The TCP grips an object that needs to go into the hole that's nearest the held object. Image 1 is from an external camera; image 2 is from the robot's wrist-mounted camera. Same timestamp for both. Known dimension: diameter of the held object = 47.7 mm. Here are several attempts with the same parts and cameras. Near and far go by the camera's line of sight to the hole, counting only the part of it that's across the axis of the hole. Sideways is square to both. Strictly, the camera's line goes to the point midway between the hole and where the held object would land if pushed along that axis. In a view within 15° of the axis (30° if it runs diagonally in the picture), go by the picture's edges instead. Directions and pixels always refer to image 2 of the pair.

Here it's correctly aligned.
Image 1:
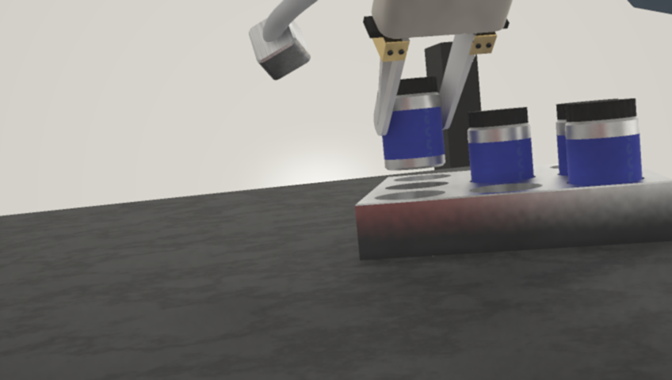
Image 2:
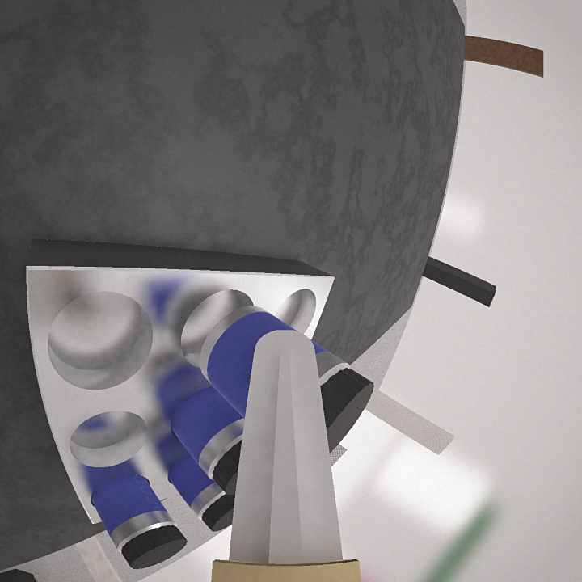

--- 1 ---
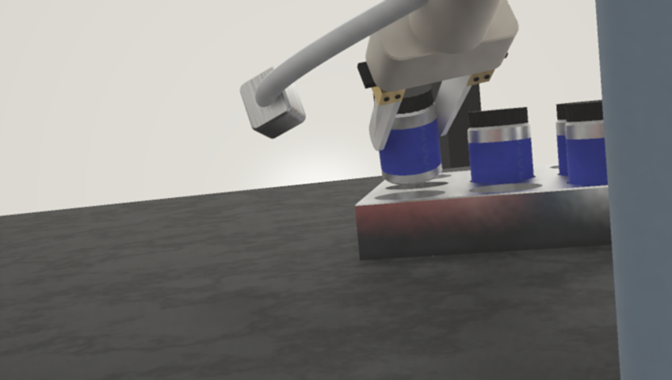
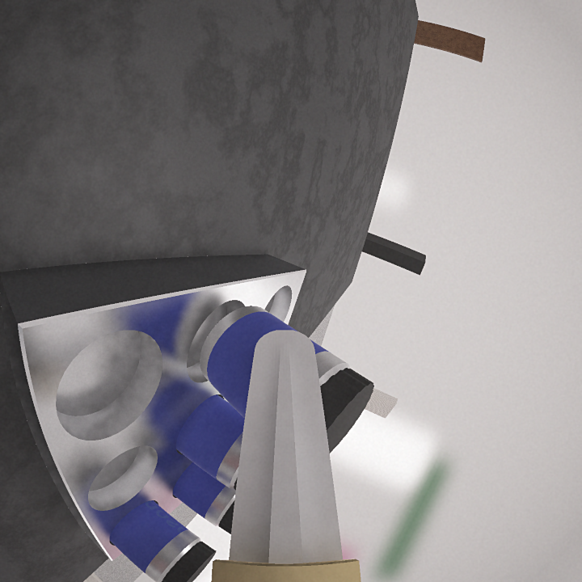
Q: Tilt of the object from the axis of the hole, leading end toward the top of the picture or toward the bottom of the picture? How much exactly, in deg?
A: up, 9 degrees

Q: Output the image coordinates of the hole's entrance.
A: (219, 342)

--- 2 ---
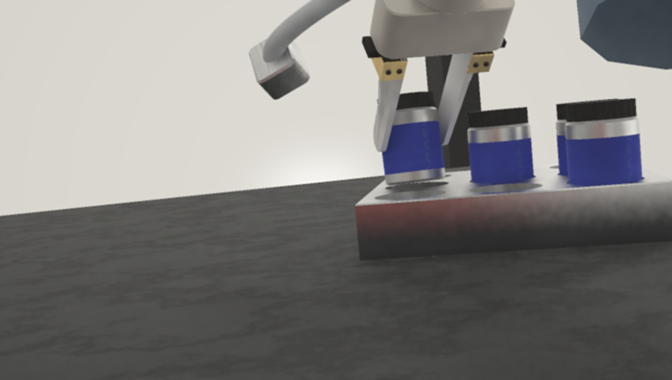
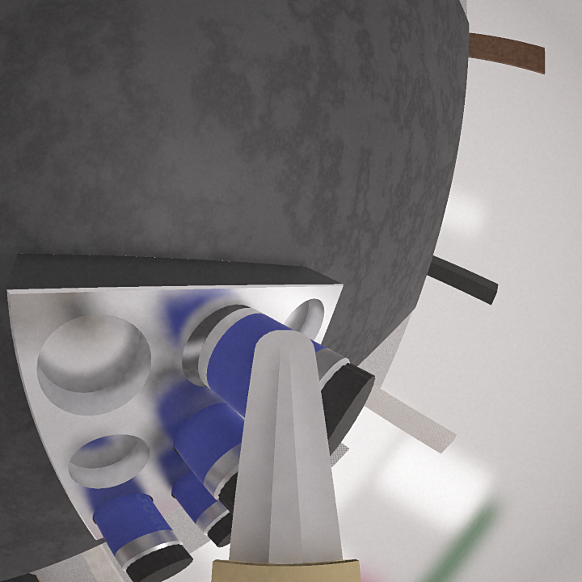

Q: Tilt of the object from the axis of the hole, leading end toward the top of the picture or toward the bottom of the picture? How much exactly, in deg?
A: down, 5 degrees

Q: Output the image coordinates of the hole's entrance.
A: (224, 348)

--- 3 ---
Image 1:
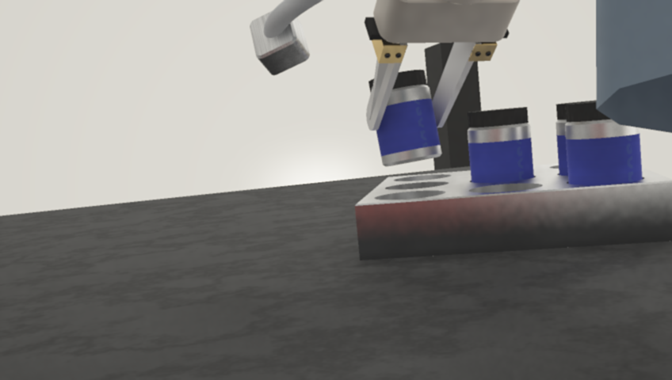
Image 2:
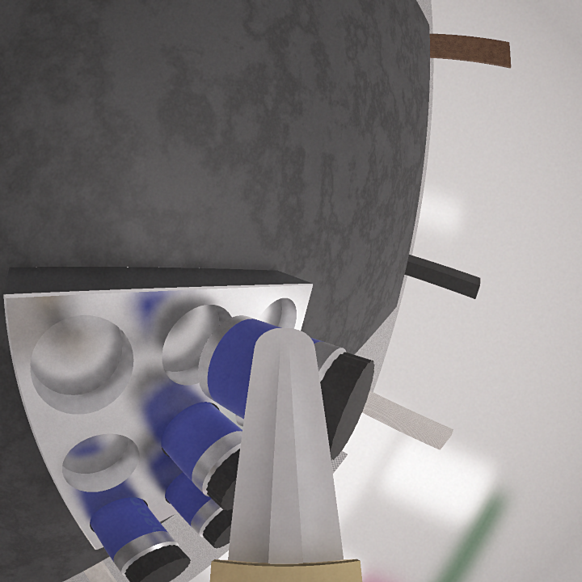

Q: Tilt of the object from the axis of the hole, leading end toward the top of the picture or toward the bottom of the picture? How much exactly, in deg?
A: down, 7 degrees

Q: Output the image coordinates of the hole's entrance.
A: (201, 346)

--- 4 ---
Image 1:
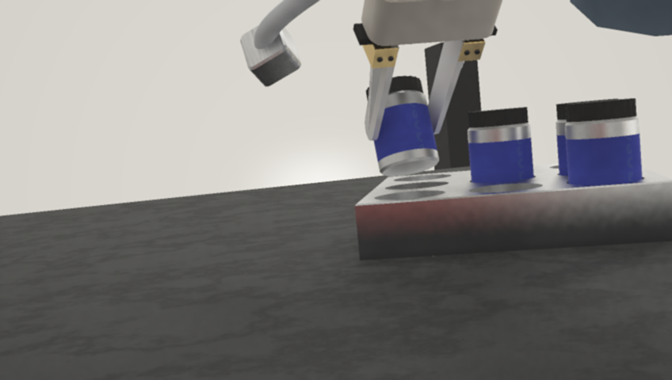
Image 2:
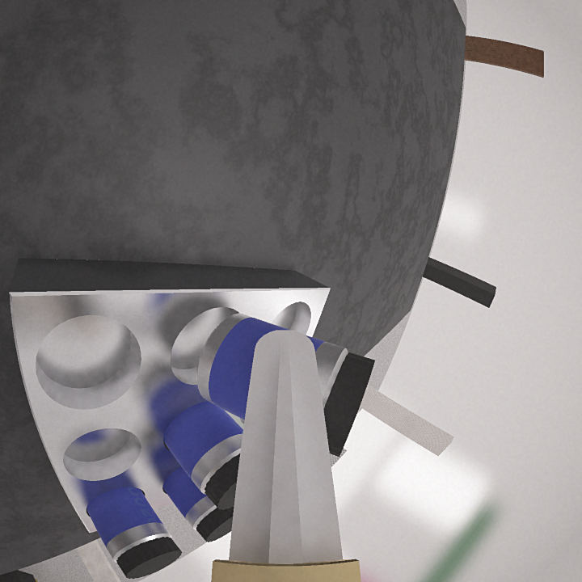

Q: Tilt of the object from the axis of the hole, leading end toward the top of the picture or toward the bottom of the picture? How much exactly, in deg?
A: down, 17 degrees

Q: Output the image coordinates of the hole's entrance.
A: (211, 348)
